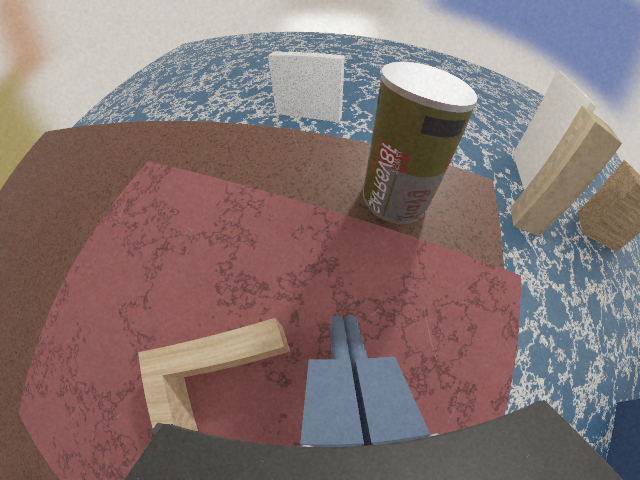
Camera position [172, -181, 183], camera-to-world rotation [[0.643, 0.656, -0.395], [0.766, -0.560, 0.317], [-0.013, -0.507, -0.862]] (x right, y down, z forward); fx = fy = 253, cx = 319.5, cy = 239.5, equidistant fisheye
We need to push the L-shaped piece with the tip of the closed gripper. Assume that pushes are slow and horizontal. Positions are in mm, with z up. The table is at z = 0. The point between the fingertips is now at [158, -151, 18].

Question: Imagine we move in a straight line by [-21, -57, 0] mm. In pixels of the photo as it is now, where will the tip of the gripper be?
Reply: [254, 357]

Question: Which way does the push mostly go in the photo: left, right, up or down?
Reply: left

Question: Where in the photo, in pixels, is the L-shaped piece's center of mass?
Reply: [198, 370]

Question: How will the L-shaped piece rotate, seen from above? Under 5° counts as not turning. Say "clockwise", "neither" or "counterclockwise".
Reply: neither
